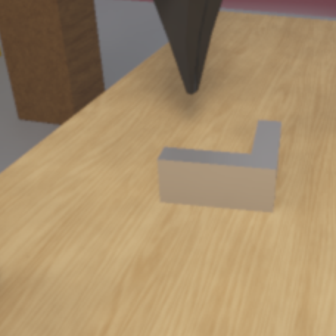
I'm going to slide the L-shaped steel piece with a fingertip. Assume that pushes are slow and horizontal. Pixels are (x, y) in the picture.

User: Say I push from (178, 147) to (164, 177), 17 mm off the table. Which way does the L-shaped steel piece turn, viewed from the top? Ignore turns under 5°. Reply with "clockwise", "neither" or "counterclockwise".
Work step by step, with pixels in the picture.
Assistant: In the picture, it goes mostly down.
The center of mass is at (239, 169).
The push's line passes left of the center of mass.
Pushing down, left of the center of mass, turns it counterclockwise.
Answer: counterclockwise
